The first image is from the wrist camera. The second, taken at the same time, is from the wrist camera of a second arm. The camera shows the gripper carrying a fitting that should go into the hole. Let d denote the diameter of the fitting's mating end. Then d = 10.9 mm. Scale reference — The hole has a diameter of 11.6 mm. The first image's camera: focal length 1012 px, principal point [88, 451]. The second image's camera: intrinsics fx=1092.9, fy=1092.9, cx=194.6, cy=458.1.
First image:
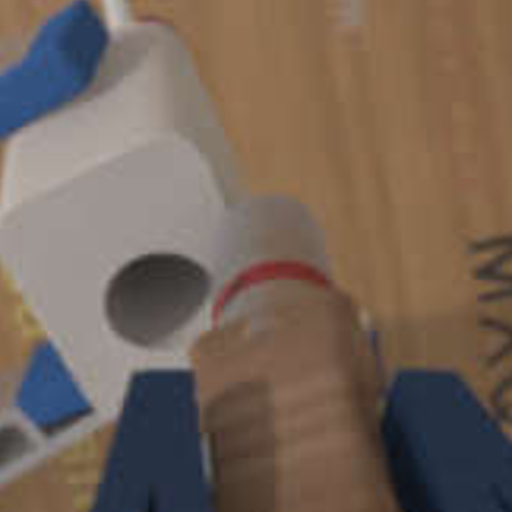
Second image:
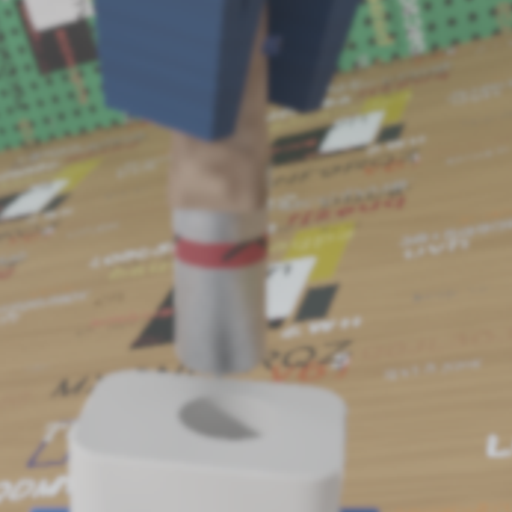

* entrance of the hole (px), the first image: [160, 303]
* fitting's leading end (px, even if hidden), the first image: [266, 245]
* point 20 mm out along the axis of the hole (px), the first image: [173, 424]
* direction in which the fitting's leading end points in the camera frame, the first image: [0.07, -0.62, 0.78]
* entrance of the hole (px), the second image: [229, 416]
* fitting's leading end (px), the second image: [221, 355]
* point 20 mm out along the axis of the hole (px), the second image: [239, 243]
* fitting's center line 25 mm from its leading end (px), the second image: [220, 149]
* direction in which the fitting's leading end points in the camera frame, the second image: [0.02, 0.85, 0.52]
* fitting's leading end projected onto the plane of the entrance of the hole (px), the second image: [221, 370]
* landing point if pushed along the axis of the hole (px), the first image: [263, 235]

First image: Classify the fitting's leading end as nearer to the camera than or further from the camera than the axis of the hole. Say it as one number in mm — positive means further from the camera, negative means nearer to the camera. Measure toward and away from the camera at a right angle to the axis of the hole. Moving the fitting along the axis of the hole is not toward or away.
-5

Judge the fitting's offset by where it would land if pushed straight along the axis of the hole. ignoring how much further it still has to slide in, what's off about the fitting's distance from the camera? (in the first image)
it's too close

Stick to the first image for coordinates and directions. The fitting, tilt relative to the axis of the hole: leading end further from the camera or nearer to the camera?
further

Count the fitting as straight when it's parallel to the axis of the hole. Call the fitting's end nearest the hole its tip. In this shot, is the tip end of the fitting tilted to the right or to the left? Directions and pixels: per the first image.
It's tilted to the right.

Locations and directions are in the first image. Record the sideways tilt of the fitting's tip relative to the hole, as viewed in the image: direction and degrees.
Right, 4°

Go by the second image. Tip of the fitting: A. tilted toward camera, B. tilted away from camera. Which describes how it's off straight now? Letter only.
B

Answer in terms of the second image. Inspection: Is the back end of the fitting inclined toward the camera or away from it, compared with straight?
The back end is inclined 3° toward the camera.
